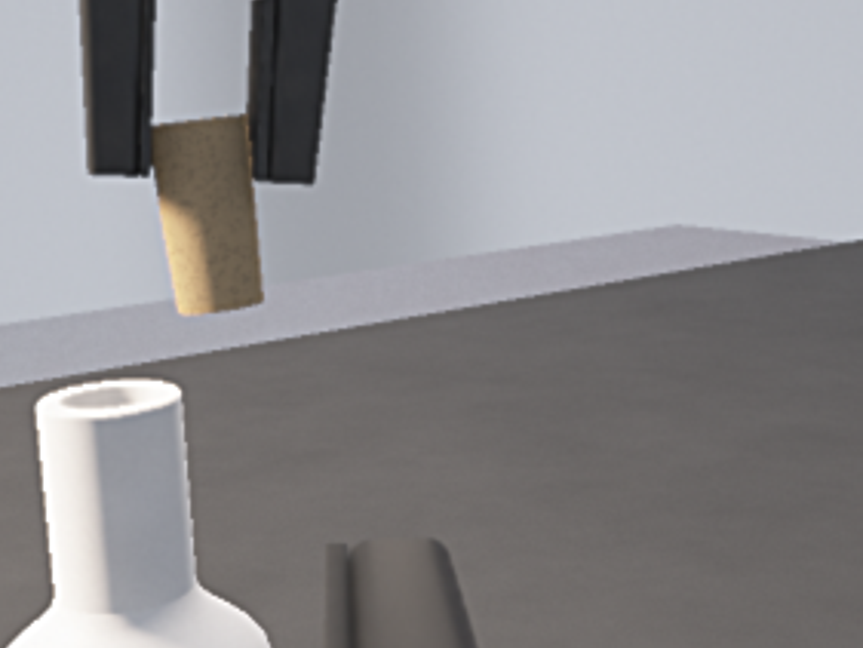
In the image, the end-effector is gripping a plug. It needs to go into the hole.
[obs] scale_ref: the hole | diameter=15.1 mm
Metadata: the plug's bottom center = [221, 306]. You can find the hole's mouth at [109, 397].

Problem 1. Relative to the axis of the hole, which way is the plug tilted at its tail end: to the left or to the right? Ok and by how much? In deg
3° left

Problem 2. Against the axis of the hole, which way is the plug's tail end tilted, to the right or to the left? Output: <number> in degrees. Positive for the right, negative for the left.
-3

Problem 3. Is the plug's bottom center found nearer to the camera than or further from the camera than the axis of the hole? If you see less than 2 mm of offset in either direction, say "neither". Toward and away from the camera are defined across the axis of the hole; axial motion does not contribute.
further

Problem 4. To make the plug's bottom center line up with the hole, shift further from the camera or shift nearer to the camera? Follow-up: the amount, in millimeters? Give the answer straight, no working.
7.3 mm nearer

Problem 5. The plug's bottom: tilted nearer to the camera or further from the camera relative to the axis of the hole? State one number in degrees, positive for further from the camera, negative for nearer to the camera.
-2
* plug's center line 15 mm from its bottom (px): [208, 211]
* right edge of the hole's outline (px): [159, 392]
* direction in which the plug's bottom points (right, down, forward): [0.11, 0.98, 0.15]
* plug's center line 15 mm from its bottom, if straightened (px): [214, 211]
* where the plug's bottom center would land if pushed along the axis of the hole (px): [226, 376]
